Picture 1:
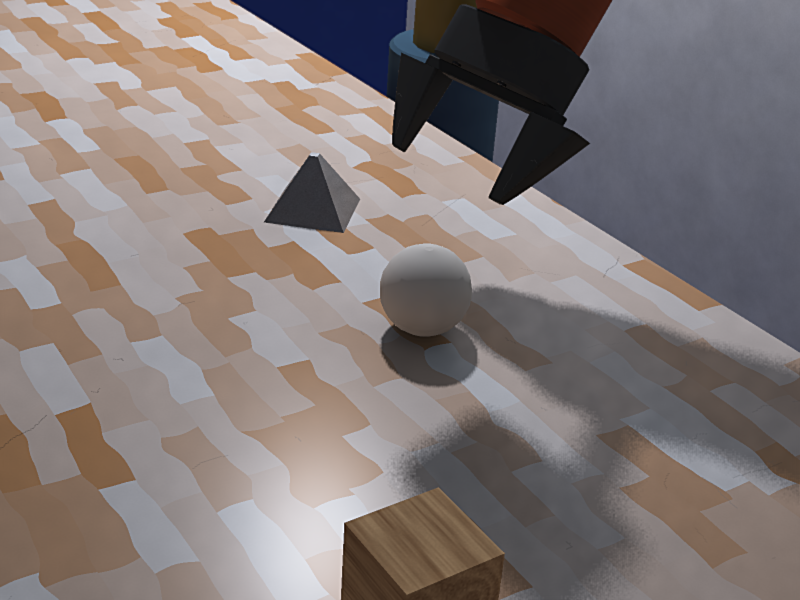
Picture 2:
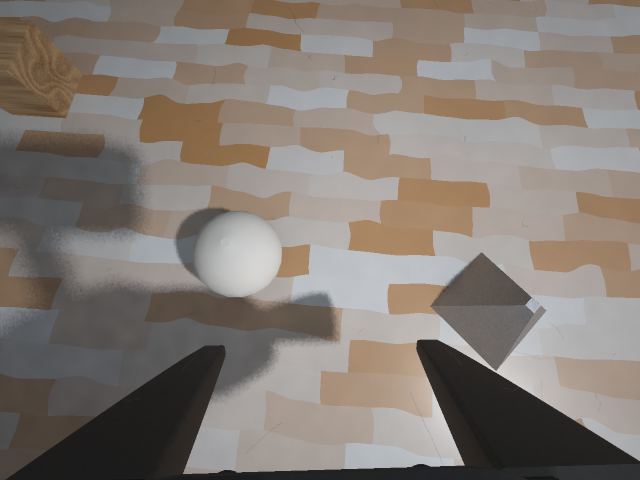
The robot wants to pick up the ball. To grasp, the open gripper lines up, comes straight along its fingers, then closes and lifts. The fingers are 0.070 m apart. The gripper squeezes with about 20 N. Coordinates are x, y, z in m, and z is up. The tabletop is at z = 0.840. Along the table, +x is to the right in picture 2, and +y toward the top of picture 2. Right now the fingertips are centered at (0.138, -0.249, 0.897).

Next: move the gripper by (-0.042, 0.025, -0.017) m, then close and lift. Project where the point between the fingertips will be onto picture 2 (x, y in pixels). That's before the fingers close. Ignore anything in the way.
(226, 284)

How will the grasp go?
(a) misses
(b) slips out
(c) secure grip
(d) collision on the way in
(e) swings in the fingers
a

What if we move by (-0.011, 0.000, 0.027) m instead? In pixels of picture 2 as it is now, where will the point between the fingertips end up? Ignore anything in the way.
(281, 356)

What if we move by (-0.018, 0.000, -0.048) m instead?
(285, 338)

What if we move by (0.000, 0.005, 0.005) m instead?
(321, 333)
